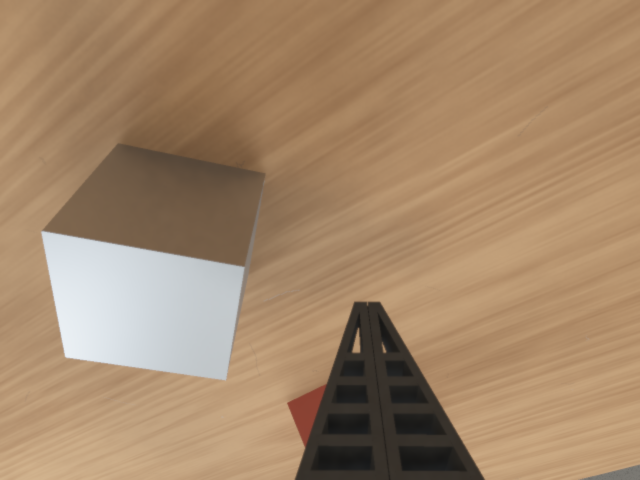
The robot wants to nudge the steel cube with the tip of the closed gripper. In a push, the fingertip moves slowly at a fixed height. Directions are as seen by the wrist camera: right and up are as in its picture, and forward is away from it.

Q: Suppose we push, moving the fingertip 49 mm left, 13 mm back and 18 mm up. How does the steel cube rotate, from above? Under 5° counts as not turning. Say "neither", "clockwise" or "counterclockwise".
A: counterclockwise
